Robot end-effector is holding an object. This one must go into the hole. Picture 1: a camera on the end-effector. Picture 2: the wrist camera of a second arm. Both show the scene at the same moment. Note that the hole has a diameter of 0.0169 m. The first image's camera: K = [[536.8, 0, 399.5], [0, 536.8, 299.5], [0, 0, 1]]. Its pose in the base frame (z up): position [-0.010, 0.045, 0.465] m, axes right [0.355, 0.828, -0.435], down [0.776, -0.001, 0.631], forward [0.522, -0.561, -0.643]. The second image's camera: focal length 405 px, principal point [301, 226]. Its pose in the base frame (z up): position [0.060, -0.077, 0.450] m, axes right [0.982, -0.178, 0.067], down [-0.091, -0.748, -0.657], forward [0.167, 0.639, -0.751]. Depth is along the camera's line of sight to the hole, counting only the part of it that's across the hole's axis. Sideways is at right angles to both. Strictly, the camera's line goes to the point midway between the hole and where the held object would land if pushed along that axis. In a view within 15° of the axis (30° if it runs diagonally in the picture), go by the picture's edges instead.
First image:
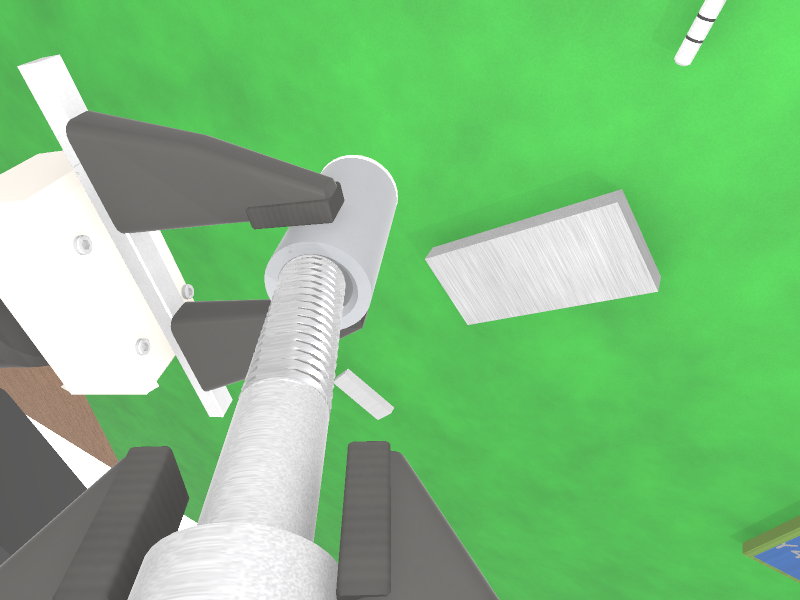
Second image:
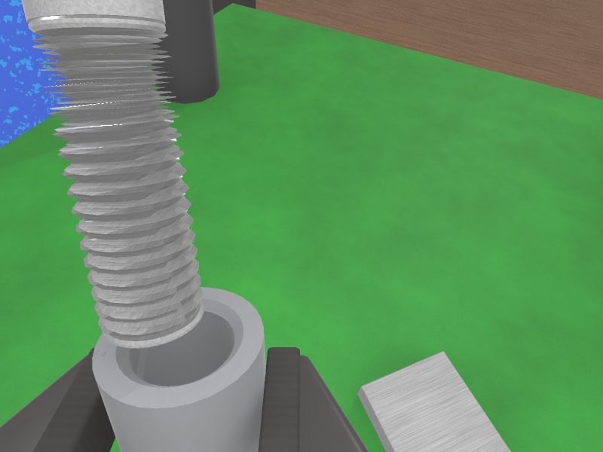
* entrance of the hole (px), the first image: [317, 289]
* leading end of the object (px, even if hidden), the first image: [312, 282]
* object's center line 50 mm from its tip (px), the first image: [275, 447]
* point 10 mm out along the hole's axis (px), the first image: [307, 314]
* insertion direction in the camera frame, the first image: [0.12, -0.59, 0.80]
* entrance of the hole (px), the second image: [181, 336]
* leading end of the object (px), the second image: [155, 320]
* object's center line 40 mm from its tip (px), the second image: [105, 49]
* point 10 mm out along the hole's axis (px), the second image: [172, 287]
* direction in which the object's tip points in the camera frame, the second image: [0.03, 0.94, 0.35]
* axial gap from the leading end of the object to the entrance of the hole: 0.003 m
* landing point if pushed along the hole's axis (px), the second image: [158, 334]
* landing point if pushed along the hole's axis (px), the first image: [316, 275]
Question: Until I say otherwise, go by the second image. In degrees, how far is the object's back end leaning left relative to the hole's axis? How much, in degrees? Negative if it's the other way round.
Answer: -2
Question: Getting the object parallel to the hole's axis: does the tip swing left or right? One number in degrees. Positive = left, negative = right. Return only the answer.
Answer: -2
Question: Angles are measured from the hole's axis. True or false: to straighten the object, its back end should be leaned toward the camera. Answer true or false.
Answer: true
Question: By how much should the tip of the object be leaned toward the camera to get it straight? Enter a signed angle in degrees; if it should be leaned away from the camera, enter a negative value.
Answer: -8°
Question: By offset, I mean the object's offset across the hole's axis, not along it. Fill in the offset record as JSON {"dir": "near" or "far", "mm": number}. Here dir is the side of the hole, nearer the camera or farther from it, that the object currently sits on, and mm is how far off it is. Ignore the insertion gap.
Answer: {"dir": "far", "mm": 2}
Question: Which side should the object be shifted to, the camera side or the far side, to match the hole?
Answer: The camera side, 2 mm.
